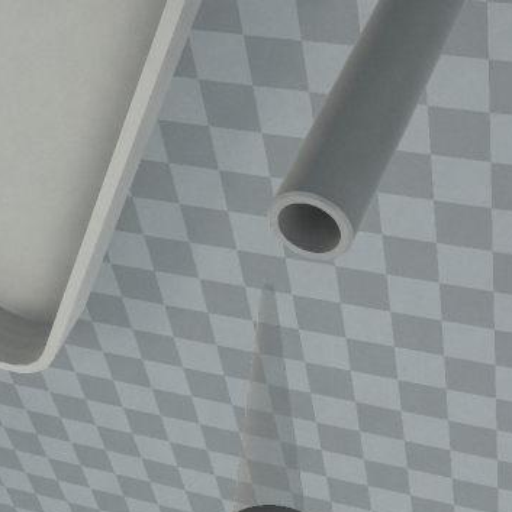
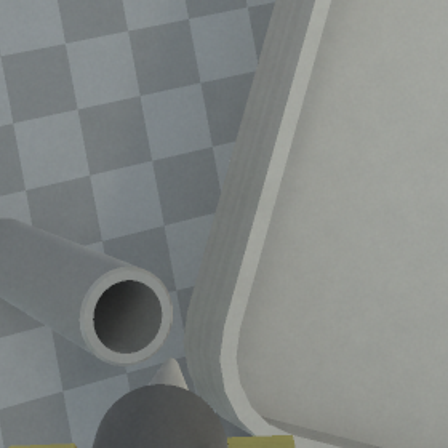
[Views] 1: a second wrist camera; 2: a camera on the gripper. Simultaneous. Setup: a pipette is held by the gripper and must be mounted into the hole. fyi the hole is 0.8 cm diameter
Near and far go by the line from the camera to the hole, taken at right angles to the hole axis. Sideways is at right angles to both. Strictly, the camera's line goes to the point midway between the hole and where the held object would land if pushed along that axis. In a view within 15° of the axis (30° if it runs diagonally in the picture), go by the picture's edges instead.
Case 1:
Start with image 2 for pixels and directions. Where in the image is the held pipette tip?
[170, 365]
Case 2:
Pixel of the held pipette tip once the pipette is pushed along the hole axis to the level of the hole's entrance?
[131, 343]
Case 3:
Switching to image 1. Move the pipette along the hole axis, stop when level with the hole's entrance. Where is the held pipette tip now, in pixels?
[307, 210]
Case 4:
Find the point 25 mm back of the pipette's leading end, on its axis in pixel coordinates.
[268, 473]
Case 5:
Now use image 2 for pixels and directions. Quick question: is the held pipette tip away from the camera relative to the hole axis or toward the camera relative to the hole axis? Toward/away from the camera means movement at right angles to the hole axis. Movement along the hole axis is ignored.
away
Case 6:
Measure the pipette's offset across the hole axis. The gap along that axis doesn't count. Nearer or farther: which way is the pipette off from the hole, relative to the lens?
Farther
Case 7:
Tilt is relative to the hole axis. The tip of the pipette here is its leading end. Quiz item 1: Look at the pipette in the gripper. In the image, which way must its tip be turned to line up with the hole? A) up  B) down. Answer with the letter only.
B
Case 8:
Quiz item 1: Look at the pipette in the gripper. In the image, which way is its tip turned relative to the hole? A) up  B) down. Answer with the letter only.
A
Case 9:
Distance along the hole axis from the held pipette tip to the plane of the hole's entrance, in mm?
13 mm
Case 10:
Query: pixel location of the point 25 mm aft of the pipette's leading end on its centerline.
[163, 428]
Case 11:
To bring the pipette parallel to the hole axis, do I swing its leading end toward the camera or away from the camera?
toward
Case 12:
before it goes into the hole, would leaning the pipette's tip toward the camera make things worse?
no
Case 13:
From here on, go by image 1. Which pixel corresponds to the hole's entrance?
[309, 228]
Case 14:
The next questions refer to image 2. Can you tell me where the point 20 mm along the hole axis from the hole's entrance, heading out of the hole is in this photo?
[191, 348]
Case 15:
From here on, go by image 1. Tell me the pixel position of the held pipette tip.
[268, 288]
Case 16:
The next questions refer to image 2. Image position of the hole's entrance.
[127, 316]
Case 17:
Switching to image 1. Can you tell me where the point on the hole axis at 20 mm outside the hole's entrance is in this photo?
[247, 350]
